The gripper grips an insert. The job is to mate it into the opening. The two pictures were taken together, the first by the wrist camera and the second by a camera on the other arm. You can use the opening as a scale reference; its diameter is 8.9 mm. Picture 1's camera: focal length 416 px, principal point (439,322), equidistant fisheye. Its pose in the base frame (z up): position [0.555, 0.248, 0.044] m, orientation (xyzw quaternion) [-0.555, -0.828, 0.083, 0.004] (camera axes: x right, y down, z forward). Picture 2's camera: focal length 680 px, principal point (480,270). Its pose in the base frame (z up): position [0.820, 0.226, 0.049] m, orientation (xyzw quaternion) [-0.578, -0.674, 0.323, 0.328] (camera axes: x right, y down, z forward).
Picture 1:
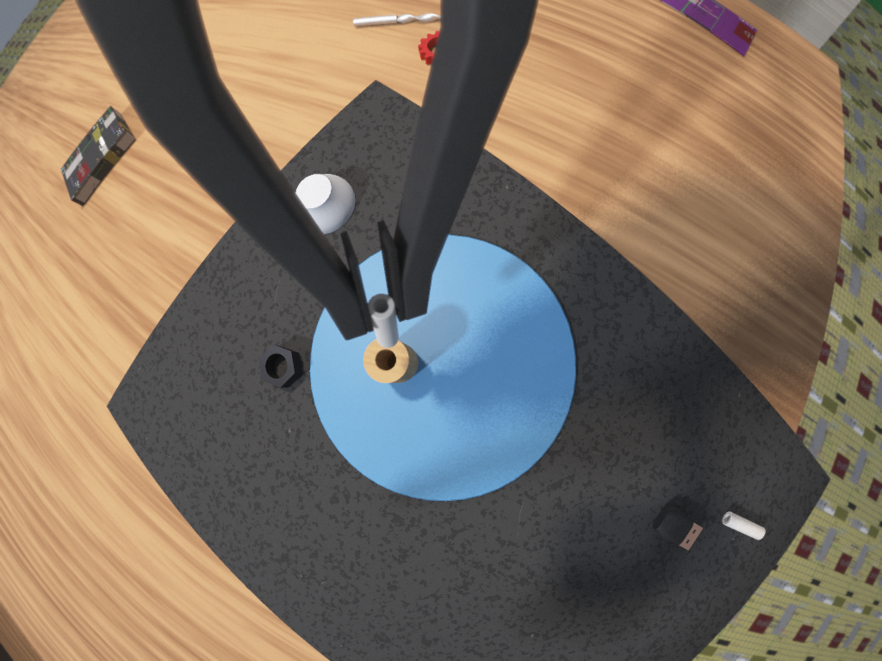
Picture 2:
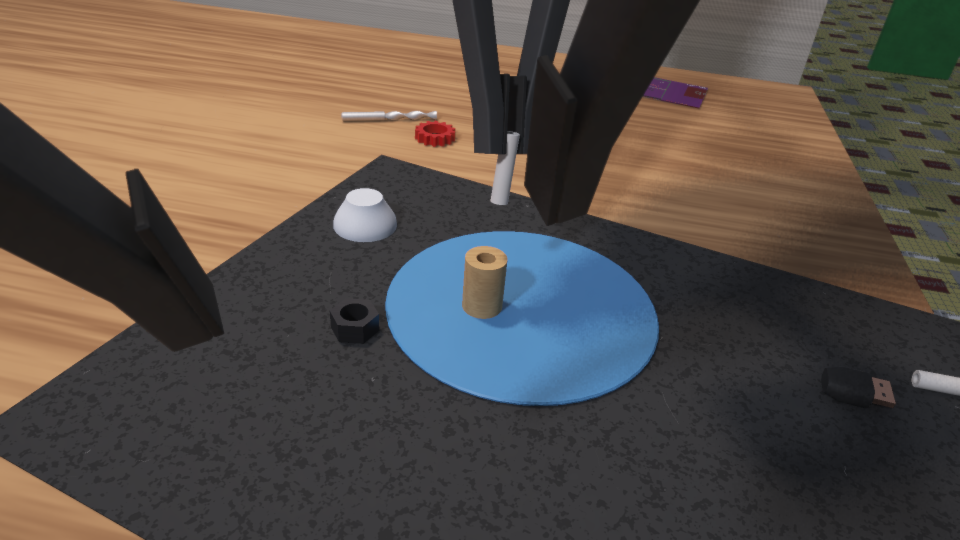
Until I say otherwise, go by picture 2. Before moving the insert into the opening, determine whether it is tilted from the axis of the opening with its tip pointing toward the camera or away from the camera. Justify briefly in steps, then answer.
Tip at (499,202)
30 mm back along its center line: (510,136)
If it were straight, that would be at (505,140)
The difference has a component of 6.4 px away from the camera
At about 0.98 px/mm, that's 6.4 / 0.98 = 6.5 mm
Its rear end leans asin(6.5 / 30) = 13° that way, so its tip points toward the camera
So: toward
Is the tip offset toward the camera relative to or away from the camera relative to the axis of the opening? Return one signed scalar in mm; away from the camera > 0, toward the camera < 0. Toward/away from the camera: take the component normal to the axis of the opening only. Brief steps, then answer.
Picture 2: tip at (499,202), opening at (486,257)
Picture 1: tip at (387,337), opening at (385,359)
Let g be the gap along the axis, d the offset away from picture 2's camera, and s the offset to the right in picture 2
s ≈ 3.5 mm
In picture 2 it looks 25.3 mm out along the axis: 0.83 g + 0.56 d = 25.3
In picture 1 it looks -8.0 mm across the axis (down is positive): -0.99 d + 0.11 s = -8.0
Solving: g = 24.8 mm, d = 8.5 mm
So: 8.5
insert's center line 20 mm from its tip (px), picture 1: (383,318)
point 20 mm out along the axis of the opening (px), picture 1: (374,356)
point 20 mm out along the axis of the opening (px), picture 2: (489,220)
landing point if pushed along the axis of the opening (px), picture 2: (494,248)
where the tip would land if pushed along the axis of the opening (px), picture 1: (400,343)
